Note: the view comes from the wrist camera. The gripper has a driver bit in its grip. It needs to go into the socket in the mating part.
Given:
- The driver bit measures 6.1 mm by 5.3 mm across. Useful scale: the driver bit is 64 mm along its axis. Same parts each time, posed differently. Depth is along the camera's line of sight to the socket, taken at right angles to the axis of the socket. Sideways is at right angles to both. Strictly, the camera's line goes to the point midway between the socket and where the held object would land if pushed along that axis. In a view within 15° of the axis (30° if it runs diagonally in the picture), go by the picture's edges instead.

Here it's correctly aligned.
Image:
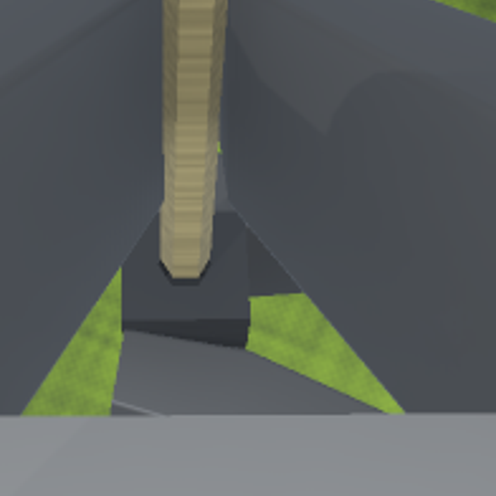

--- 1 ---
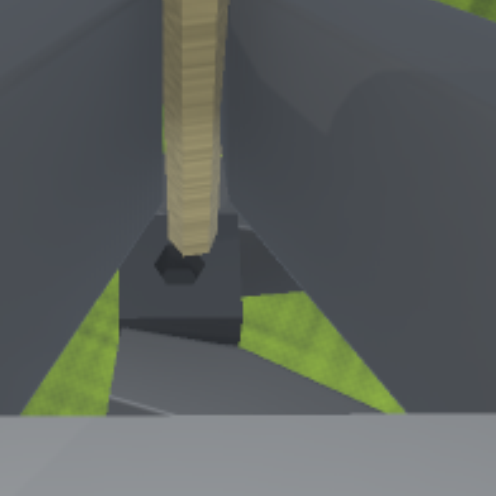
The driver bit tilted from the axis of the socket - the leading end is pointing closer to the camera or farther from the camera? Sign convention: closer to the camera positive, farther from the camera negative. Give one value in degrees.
-5
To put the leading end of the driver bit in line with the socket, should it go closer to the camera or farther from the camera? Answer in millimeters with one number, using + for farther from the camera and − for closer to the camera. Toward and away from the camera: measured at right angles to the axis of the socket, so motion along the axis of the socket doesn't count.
-0.8
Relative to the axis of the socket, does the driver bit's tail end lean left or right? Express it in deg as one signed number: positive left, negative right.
1
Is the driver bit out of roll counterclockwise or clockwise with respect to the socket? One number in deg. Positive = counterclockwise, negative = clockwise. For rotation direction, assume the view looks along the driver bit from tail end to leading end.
8
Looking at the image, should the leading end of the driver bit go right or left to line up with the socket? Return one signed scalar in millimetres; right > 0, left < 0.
-1.5
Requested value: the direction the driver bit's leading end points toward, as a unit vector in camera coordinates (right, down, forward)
[0.02, 0.51, 0.86]

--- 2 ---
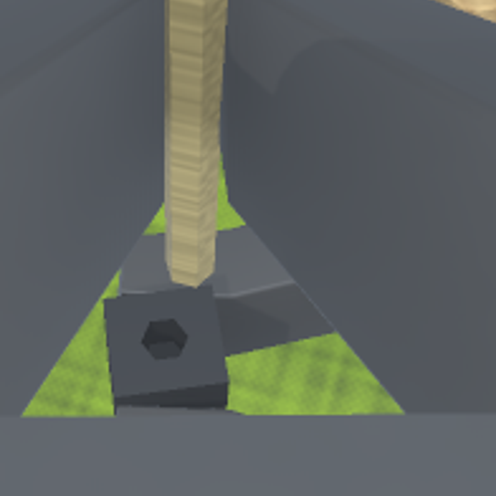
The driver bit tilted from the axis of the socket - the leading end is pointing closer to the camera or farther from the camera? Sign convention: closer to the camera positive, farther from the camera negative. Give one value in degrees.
0
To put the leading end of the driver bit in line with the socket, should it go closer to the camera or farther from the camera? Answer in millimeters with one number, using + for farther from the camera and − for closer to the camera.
1.1
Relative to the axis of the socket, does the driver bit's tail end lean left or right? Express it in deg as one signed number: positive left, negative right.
0
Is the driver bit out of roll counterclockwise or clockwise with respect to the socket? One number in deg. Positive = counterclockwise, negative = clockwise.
-24
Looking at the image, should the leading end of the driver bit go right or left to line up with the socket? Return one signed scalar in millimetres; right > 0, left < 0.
-3.1
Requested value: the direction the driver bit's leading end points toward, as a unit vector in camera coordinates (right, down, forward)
[0.01, 0.61, 0.79]

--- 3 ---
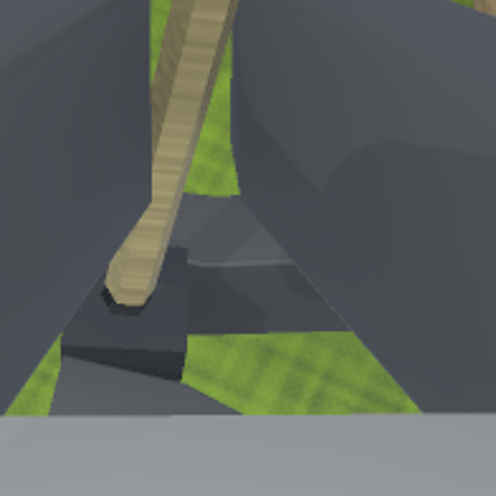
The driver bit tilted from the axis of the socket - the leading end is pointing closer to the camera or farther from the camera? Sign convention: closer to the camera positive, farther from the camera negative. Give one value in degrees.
4
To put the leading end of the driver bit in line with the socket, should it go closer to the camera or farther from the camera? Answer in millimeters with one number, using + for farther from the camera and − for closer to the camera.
3.3
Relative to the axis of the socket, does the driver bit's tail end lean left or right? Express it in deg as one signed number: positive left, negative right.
-5
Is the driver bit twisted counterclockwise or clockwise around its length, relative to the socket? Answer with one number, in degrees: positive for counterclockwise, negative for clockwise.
2
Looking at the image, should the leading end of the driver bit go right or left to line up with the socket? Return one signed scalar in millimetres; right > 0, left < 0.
-0.3
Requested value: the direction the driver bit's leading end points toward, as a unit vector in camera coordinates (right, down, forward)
[-0.16, 0.67, 0.73]

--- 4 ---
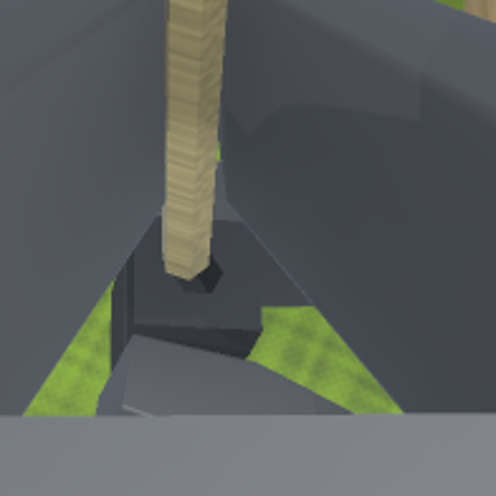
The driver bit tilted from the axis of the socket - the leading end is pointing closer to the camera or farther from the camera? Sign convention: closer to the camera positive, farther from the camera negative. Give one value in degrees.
-4
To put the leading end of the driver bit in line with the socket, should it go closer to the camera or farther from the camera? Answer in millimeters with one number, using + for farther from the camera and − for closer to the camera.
-0.7
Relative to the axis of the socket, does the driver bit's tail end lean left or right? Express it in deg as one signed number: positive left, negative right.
8
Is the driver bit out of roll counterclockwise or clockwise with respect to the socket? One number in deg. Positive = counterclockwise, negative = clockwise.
-21
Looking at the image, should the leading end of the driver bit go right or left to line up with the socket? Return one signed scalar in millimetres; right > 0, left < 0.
1.9
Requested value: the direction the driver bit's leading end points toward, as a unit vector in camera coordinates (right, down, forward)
[0.00, 0.59, 0.81]
